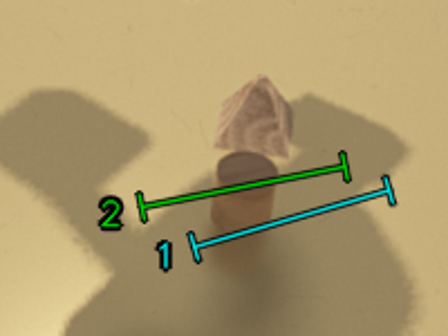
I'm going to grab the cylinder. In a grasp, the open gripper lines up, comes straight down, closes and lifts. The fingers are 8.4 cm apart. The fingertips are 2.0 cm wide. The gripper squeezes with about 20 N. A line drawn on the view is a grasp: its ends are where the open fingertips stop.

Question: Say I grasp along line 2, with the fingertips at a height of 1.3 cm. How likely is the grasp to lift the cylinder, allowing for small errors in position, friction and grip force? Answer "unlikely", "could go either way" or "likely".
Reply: likely
